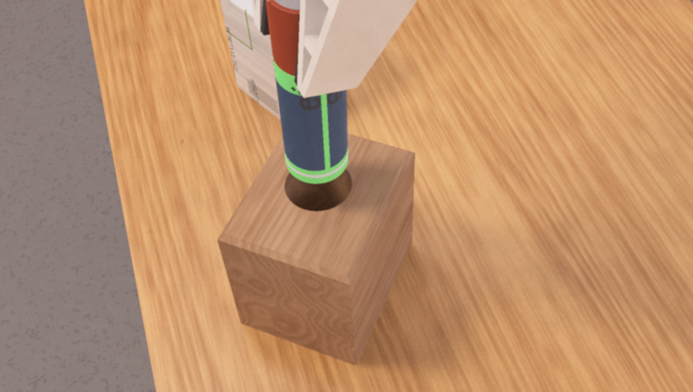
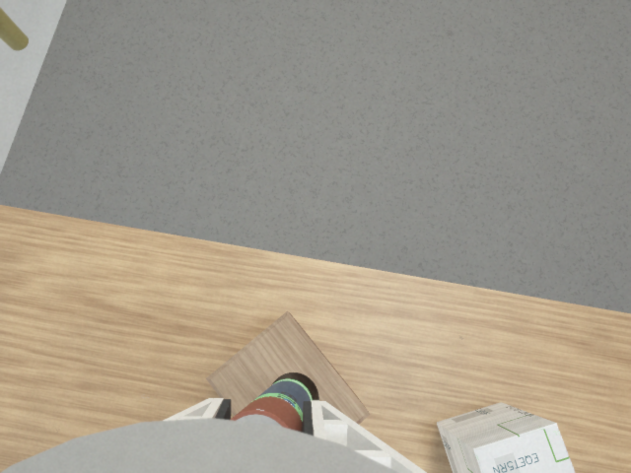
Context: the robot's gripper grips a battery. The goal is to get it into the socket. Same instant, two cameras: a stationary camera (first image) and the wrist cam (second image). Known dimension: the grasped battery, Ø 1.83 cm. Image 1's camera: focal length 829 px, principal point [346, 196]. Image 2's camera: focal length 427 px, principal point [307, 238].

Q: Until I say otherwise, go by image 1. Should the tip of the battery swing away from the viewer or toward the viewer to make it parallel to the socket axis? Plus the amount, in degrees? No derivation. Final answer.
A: toward, 3°
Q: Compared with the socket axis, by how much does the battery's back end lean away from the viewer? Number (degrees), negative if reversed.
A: -3
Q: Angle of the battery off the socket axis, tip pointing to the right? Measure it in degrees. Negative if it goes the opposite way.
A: -1
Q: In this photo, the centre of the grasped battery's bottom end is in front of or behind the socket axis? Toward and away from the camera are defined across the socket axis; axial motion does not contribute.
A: in front
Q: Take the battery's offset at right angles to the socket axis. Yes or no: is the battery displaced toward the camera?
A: Yes
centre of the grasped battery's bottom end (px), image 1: [317, 159]
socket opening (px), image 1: [318, 184]
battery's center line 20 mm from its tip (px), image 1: [313, 114]
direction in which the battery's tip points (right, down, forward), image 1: [0.02, 0.57, 0.82]
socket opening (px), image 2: [293, 399]
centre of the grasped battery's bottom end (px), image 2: [287, 404]
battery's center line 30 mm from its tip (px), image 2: [276, 421]
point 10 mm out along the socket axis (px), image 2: [292, 403]
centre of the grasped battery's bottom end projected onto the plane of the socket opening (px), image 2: [289, 399]
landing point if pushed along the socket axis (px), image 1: [320, 187]
